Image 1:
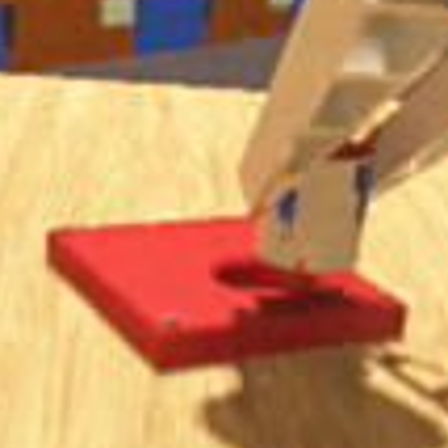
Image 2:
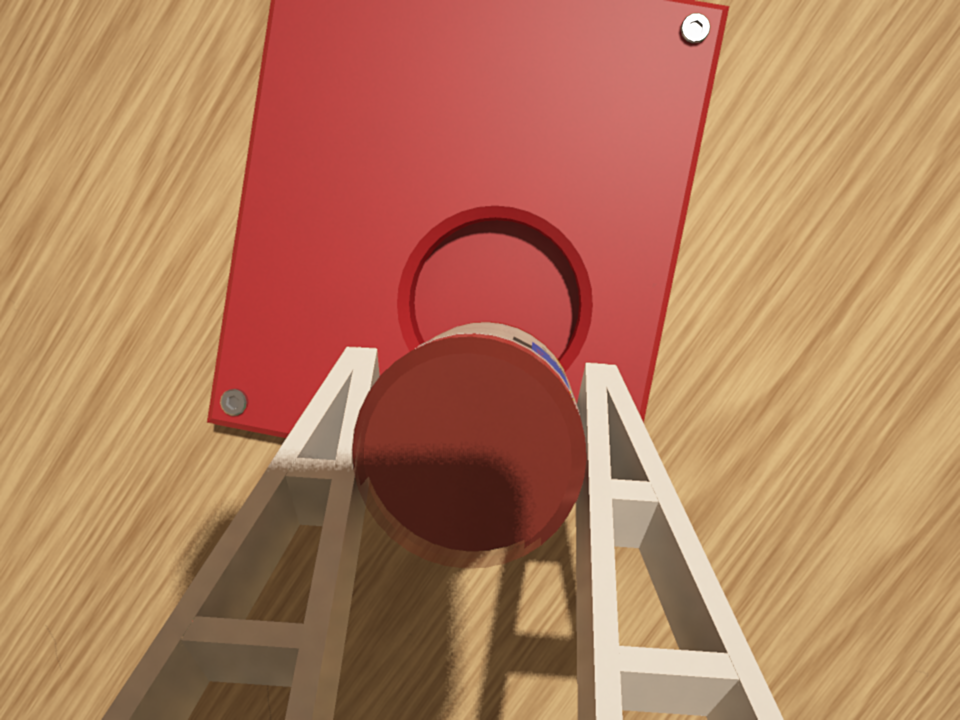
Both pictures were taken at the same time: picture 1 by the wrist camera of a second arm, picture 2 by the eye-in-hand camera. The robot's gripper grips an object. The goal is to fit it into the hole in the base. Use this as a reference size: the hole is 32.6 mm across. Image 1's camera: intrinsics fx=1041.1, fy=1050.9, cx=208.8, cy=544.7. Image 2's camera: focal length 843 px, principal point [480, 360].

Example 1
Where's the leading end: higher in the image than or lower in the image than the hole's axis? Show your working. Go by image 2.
Leading end at [487, 405], hole at [494, 304]
Gap along the axis ≈ 5.2 mm
Pushed straight in, it lands at [488, 401]
Its miss has a component of 96.3 px down in the image
Scale that way ≈ 5.31 px/mm
Offset = 96.3 / 5.31 = 18.1 mm
So: Lower

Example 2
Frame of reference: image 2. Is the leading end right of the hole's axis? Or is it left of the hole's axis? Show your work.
Leading end at [487, 405], hole at [494, 304]
Gap along the axis ≈ 5.2 mm
Pushed straight in, it lands at [488, 401]
Its miss has a component of 5.4 px left
Scale that way ≈ 5.32 px/mm
Offset = 5.4 / 5.32 = 1.0 mm
So: Left

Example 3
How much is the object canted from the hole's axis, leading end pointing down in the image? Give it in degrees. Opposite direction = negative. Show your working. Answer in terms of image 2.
Leading end at [487, 405]
30 mm back along its center line: [475, 434]
If it were straight, that would be at [475, 434]
The difference has a component of 0.0 px up in the image
At about 6.71 px/mm, that's 0.0 / 6.71 = 0.0 mm
Its tail end leans asin(0.0 / 30) = 0° that way
So: 0
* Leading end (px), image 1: [303, 277]
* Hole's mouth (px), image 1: [266, 274]
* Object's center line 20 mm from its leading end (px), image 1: [312, 208]
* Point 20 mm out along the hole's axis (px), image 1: [272, 209]
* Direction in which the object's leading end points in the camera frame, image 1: [-0.07, 0.83, 0.55]
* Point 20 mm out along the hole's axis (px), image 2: [488, 308]
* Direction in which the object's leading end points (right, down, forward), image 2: [0.06, -0.09, 0.99]
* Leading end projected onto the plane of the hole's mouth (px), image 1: [301, 294]
